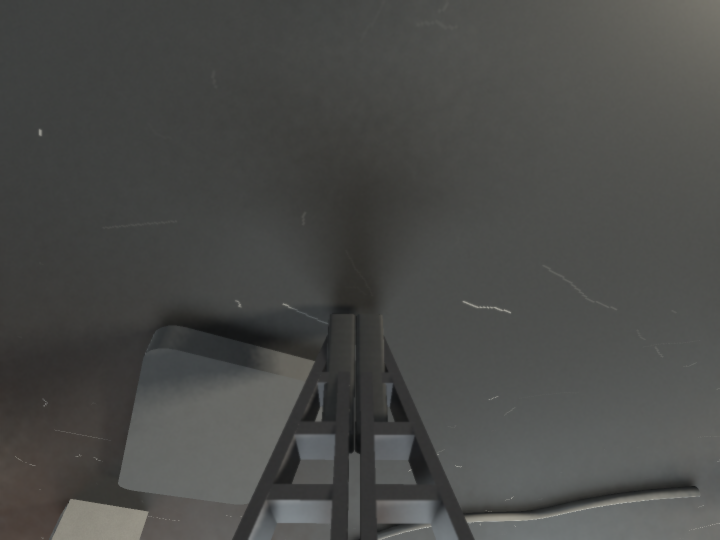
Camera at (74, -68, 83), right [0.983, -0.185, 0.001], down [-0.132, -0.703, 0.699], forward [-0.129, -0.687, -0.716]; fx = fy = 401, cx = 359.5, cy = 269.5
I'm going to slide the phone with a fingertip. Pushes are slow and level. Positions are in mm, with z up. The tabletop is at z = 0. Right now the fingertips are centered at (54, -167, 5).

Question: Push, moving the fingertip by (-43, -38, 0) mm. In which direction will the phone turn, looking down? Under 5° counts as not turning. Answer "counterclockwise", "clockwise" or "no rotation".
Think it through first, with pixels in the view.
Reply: The push goes from (355, 326) to (266, 397).
In the view, it goes mostly left.
The center of mass is at (215, 440).
The push's line passes through the center of mass.
Pushing left, through the center of mass, slides it with almost no turn.
Answer: no rotation
